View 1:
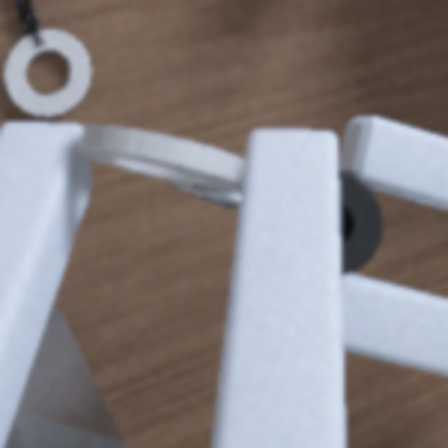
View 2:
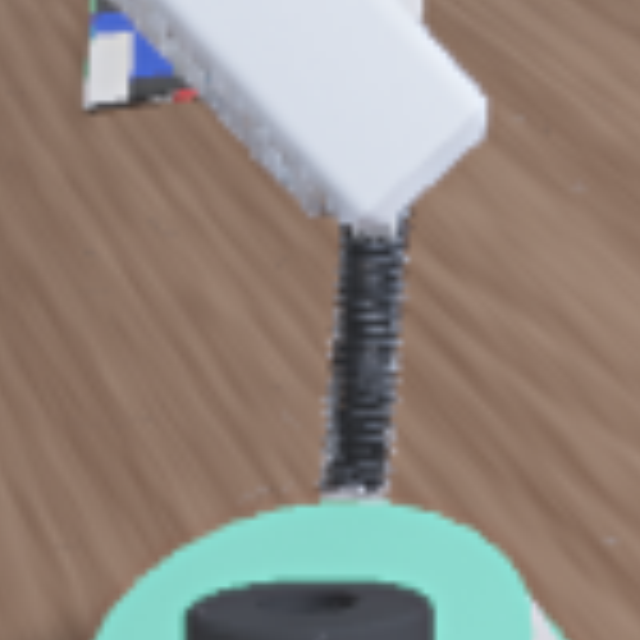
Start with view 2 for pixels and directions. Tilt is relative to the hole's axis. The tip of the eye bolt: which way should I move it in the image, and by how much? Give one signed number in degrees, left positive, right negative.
-6°
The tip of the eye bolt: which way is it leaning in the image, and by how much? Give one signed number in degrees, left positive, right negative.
6°
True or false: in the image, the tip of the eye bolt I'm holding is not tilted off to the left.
False
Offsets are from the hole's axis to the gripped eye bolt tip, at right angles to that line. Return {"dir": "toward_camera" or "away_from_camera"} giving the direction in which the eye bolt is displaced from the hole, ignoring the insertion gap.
{"dir": "away_from_camera"}
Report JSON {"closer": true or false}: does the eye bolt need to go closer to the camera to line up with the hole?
{"closer": true}
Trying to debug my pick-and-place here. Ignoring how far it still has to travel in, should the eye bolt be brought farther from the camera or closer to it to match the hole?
Closer
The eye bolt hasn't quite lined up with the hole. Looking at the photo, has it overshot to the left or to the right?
It has overshot to the right.
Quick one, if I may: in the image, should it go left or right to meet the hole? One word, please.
left
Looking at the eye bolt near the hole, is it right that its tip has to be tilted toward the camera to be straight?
No
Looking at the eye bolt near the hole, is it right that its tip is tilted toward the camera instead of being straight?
Yes
